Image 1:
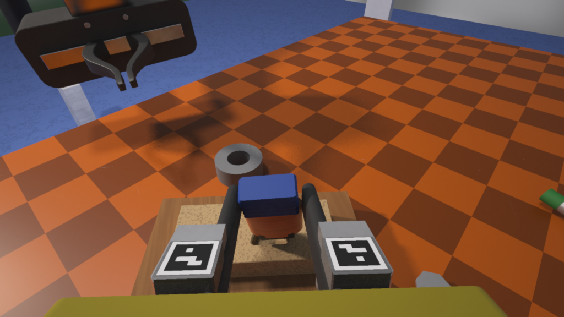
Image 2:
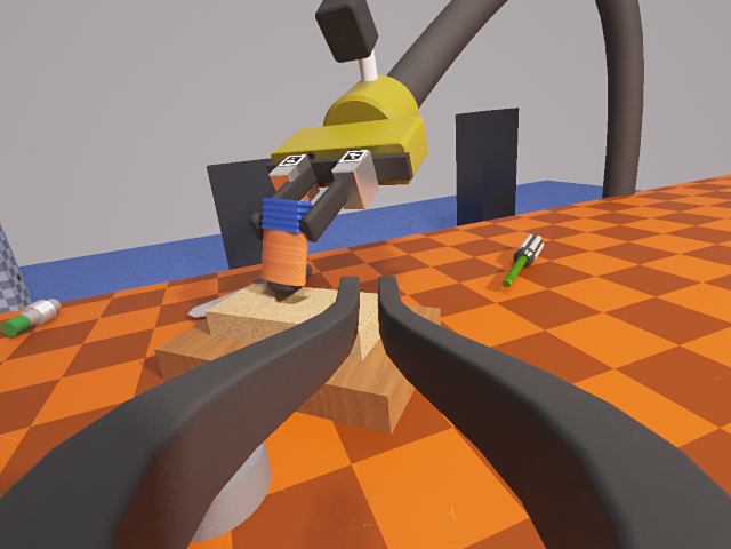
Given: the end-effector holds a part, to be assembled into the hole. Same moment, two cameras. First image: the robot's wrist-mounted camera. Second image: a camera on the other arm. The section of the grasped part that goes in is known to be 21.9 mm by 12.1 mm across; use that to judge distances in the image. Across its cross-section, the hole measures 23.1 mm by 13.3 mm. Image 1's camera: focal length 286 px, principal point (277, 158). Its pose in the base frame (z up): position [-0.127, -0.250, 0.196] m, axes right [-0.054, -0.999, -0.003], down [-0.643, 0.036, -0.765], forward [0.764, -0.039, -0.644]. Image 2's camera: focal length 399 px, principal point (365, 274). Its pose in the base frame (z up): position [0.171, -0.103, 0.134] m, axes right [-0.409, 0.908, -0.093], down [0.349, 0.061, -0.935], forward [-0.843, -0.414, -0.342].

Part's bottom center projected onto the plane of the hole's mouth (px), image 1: (277, 234)
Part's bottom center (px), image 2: (281, 295)
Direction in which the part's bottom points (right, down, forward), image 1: [0.08, 0.58, 0.81]

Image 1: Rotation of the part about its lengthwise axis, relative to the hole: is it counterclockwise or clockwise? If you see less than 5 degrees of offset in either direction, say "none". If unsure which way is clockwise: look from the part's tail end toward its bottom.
none
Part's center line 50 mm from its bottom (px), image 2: (286, 215)
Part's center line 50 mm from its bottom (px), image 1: (269, 196)
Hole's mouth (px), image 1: (269, 234)
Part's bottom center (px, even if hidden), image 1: (277, 233)
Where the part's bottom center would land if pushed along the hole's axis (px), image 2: (282, 297)
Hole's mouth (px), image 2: (288, 298)
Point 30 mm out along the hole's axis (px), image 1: (268, 204)

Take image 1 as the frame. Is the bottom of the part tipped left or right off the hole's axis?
Right

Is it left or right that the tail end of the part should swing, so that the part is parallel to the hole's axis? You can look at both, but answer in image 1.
Right
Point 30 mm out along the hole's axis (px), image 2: (281, 252)

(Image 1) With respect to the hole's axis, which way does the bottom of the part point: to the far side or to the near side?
Far side
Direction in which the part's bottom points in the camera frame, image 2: [-0.09, 0.98, 0.17]
